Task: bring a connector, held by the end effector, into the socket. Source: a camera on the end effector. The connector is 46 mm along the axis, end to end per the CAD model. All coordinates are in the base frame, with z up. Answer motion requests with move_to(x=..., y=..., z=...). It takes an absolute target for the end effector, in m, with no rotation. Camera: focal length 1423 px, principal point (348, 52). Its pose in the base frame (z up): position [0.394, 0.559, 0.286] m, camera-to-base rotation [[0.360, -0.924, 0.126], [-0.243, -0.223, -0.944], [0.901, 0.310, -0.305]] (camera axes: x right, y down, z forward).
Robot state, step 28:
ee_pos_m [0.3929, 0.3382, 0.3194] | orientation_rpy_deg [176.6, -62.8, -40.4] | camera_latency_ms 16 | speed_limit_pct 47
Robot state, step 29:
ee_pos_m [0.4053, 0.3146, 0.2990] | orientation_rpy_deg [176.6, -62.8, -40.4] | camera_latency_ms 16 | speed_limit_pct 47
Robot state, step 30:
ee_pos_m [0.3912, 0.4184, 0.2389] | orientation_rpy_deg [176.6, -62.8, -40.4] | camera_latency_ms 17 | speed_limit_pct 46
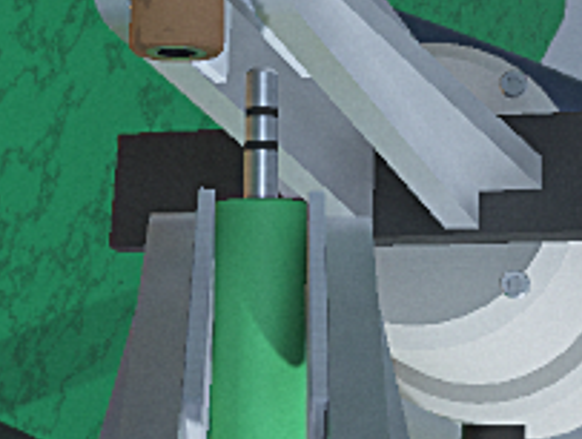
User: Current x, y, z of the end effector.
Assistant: [0.3912, 0.4184, 0.2389]

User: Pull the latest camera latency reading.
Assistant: 17 ms
